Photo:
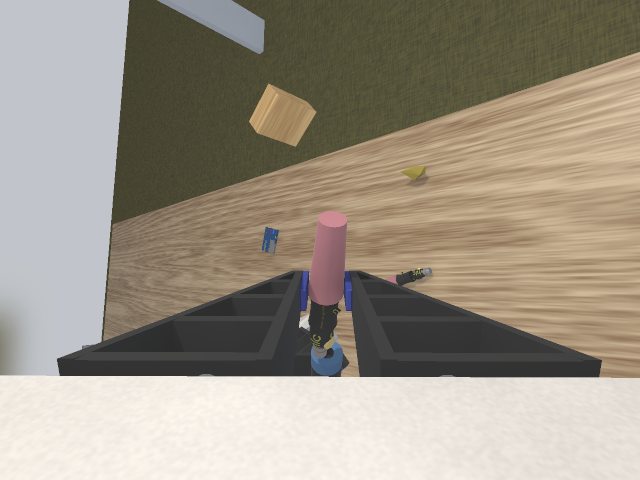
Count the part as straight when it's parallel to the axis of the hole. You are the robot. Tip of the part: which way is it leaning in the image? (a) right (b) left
b
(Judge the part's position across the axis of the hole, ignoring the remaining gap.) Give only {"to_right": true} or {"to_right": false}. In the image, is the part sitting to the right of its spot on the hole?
{"to_right": false}
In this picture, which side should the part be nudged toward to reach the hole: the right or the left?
It should be nudged toward the right.
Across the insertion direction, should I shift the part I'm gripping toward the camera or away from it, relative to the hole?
I should shift it away from the camera.
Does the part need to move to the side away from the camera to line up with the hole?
Yes
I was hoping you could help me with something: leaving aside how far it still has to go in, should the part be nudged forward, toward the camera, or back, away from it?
back
